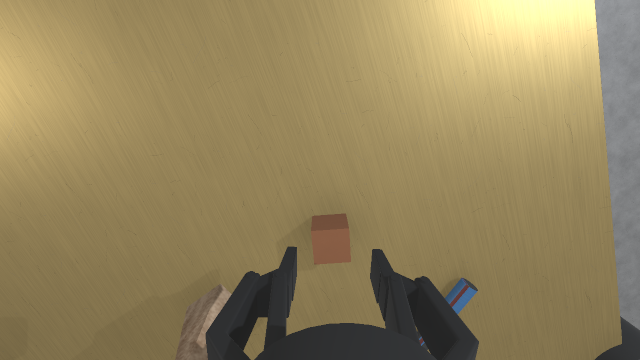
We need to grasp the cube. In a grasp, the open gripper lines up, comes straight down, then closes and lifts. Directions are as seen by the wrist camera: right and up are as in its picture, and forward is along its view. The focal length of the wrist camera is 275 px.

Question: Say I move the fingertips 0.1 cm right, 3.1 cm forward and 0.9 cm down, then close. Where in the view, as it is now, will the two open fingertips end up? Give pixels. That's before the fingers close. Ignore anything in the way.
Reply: (301, 261) and (364, 263)

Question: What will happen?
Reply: The fingers miss it, and close on air.
